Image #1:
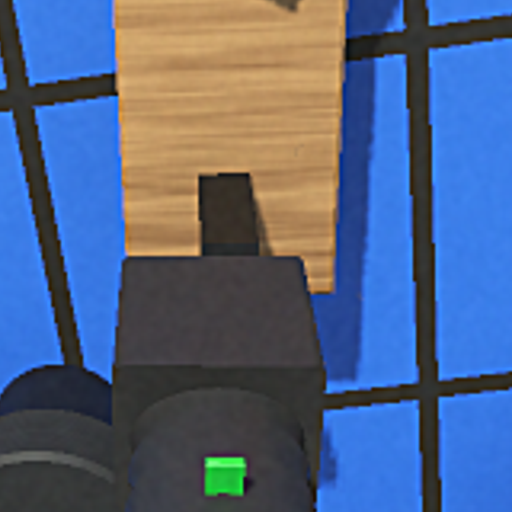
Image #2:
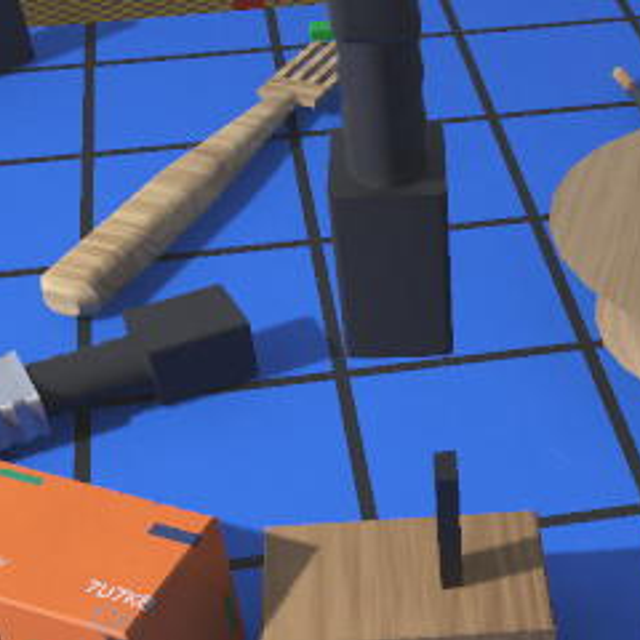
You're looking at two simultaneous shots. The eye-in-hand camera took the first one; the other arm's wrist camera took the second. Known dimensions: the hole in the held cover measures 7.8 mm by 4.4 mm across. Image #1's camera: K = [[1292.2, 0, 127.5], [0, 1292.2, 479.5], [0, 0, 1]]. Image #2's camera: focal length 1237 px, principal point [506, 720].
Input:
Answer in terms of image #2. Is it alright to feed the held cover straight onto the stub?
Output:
Not yet. Move the held cover 0.56 cm right and 0.30 cm farther from the camera. Then slide it straight on.
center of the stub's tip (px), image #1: [230, 257]
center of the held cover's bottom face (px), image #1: [211, 321]
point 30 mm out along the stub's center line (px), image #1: [240, 374]
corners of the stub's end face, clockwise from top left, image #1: [200, 244], [259, 242], [259, 270], [201, 272]
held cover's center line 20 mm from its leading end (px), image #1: [216, 420]
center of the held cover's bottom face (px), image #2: [399, 320]
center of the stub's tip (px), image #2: [445, 465]
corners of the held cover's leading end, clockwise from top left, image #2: [348, 286], [449, 283], [453, 357], [345, 360]
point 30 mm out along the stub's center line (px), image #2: [437, 300]
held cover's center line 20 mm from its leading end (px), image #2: [389, 184]
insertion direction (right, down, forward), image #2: [0.00, 0.63, 0.78]
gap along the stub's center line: 2.89 cm
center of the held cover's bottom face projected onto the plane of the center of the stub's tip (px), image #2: [411, 479]
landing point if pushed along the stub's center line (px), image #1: [205, 214]

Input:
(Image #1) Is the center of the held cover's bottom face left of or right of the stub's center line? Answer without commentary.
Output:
left

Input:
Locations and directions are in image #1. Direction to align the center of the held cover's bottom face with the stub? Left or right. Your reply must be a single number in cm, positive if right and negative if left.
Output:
0.26
